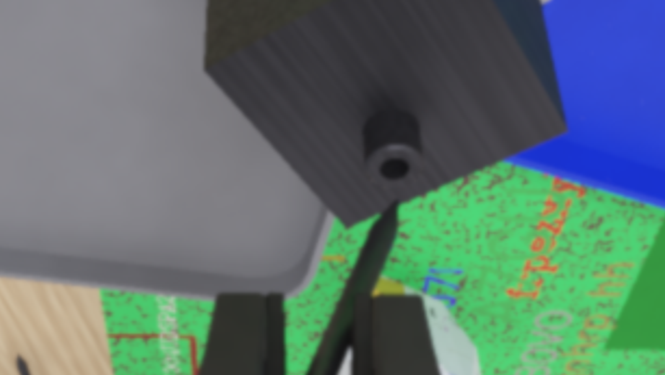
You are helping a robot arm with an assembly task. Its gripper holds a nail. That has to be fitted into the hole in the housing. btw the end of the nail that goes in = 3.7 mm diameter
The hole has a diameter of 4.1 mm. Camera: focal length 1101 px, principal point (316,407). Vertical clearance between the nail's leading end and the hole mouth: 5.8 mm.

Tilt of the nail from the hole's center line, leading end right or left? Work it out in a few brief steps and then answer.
Leading end at (397,200)
20 mm back along its center line: (347,316)
If it were straight, that would be at (408,322)
The difference has a component of 60.4 px left
At about 8.26 px/mm, that's 60.4 / 8.26 = 7.3 mm
Its tail end leans asin(7.3 / 20) = 21° that way, so its leading end points right
So: Right
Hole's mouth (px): (394,169)
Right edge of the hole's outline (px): (409,167)
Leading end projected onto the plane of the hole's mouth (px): (394,168)
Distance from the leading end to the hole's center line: 0.1 mm
